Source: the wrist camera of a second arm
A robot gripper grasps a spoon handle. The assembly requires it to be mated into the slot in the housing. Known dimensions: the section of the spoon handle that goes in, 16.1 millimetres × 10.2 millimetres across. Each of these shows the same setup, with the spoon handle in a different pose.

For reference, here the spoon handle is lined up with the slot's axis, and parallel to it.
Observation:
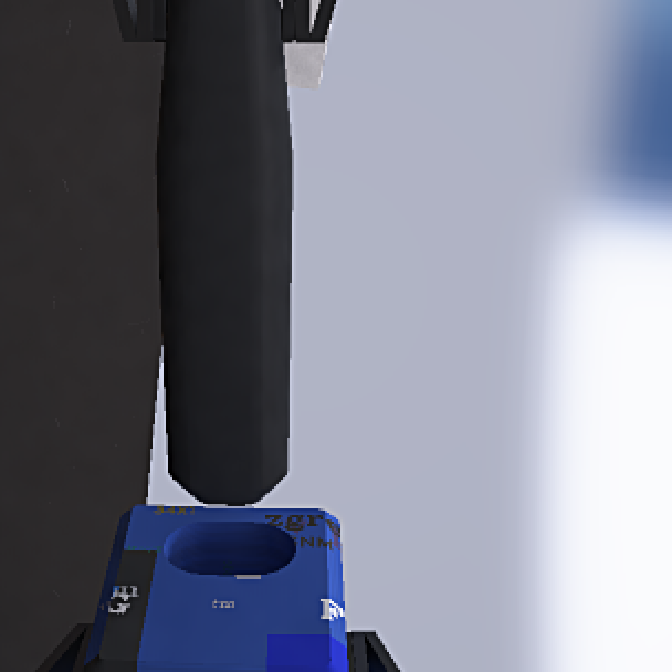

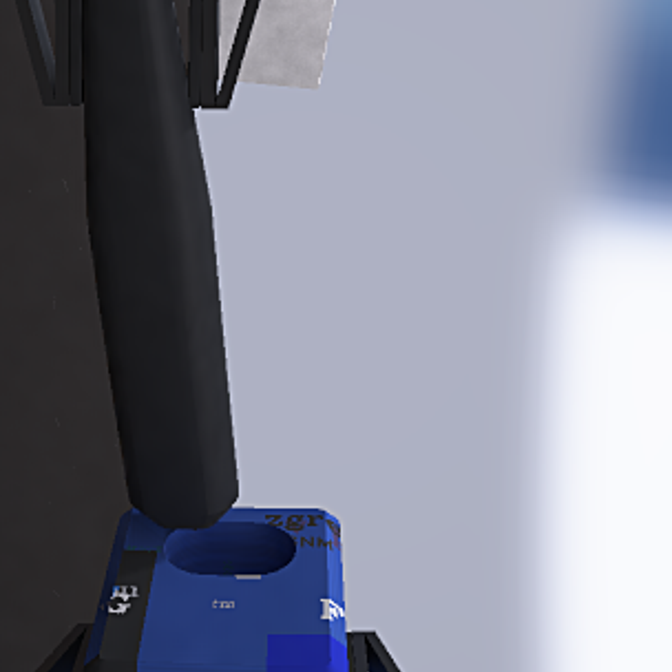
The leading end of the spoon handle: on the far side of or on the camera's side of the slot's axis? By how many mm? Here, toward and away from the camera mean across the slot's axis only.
Far side, 7.1 mm
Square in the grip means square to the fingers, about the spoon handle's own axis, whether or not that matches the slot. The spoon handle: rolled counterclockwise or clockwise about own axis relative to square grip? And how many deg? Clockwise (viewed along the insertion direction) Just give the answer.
Clockwise, 8°
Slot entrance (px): x=229, y=547
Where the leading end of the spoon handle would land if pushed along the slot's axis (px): x=186, y=519
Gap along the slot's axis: 0.5 mm

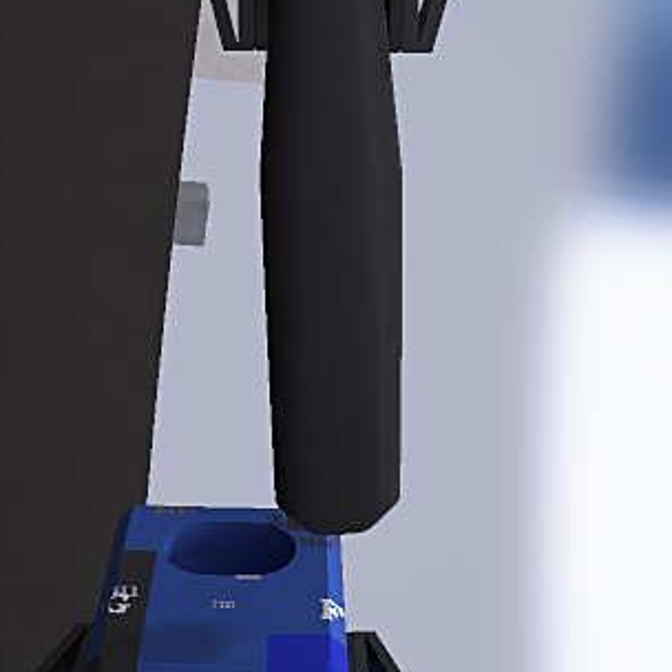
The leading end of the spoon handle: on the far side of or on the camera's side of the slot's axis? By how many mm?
Camera's side, 6.4 mm
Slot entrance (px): x=229, y=547
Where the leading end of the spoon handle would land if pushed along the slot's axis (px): x=335, y=577
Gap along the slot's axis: 9.3 mm

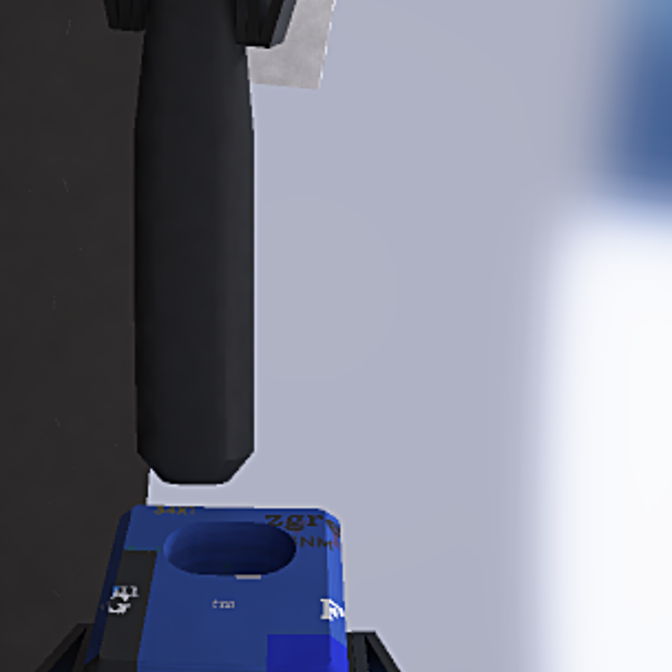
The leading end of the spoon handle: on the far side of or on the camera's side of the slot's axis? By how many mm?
Far side, 3.3 mm
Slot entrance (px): x=229, y=547
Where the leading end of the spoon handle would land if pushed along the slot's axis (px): x=197, y=534
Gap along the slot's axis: 9.6 mm

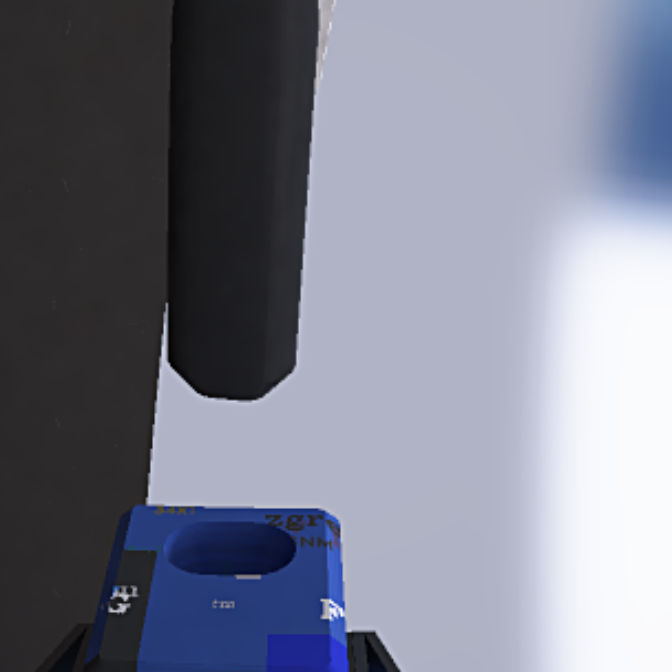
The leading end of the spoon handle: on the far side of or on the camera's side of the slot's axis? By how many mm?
Camera's side, 1.7 mm
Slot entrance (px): x=229, y=547
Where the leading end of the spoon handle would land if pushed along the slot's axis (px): x=233, y=554
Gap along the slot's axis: 26.5 mm
